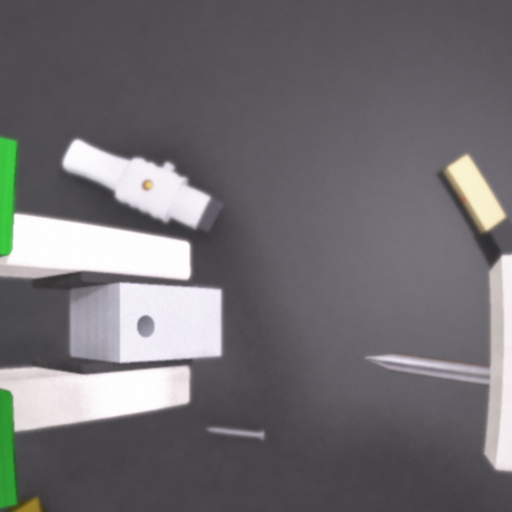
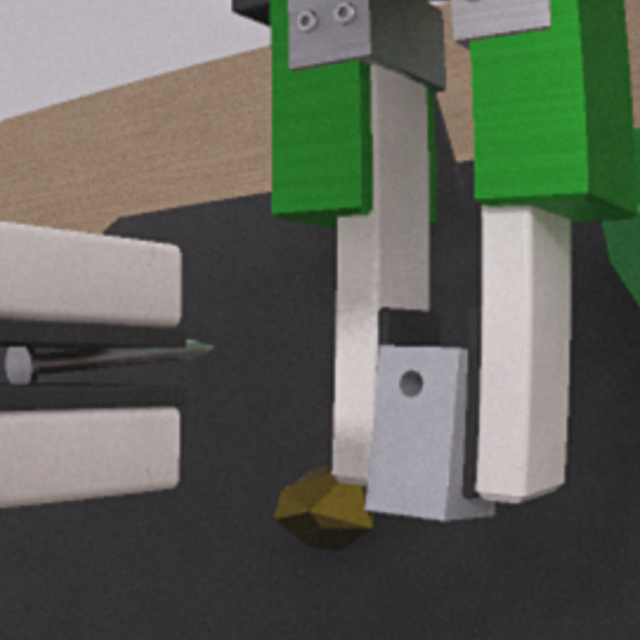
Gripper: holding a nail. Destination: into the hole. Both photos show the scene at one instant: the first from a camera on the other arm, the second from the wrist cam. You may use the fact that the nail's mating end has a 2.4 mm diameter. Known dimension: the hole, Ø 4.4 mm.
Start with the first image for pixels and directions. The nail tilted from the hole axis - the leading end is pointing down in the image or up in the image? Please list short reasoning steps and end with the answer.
Leading end at [365, 357]
10 mm back along its center line: [443, 369]
If it were straight, that would be at [441, 361]
The difference has a component of 8.4 px down in the image
At about 8.78 px/mm, that's 8.4 / 8.78 = 1.0 mm
Its rear end leans asin(1.0 / 10) = 6° that way, so its leading end points up in the image
So: Up
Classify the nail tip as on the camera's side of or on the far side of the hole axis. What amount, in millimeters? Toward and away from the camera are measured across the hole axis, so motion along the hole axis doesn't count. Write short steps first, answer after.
The first image: leading end at [365, 357], hole at [145, 326]
The second image: leading end at [213, 347], hole at [411, 383]
Let g be the gap along the axis, d the offset away from the first image's camera, and s the offset downward in the first image
s ≈ 3.7 mm
In the first image it looks 26.9 mm out along the axis: 0.61 g + 0.79 d - 0.03 s = 26.9
In the second image it looks -0.8 mm across the axis (down is positive): 1.0 d + 0.04 s = -0.8
Solving: g = 45.5 mm, d = -0.9 mm
So: Camera's side, 0.9 mm
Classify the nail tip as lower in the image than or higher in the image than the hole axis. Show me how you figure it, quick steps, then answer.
Leading end at [365, 357], hole at [145, 326]
Gap along the axis ≈ 45.7 mm
Pushed straight in, it lands at [141, 345]
Its miss has a component of 19.0 px down in the image
Scale that way ≈ 5.21 px/mm
Offset = 19.0 / 5.21 = 3.6 mm
So: Lower
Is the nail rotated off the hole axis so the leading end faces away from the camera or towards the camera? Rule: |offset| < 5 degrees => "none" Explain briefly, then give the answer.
Leading end at [365, 357]
10 mm back along its center line: [443, 369]
If it were straight, that would be at [441, 361]
The difference has a component of 4.0 px away from the camera
At about 2.29 px/mm, that's 4.0 / 2.29 = 1.7 mm
Its rear end leans asin(1.7 / 10) = 10° that way, so its leading end points towards the camera
So: Towards
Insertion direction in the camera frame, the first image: [-0.62, 0.00, 0.78]
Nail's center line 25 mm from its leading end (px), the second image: [49, 363]
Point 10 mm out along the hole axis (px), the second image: [380, 379]
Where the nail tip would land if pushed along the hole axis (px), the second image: [392, 375]
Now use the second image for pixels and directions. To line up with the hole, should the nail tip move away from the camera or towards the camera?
Towards
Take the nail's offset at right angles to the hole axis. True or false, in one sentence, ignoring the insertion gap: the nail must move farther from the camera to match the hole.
False, it must not move farther from the camera.
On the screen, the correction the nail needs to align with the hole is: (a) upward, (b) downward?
(b) downward
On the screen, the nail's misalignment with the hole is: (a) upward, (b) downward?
(a) upward
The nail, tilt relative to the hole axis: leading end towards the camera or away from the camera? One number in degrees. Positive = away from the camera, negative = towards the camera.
-5
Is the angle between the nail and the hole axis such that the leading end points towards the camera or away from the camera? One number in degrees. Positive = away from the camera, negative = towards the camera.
-5
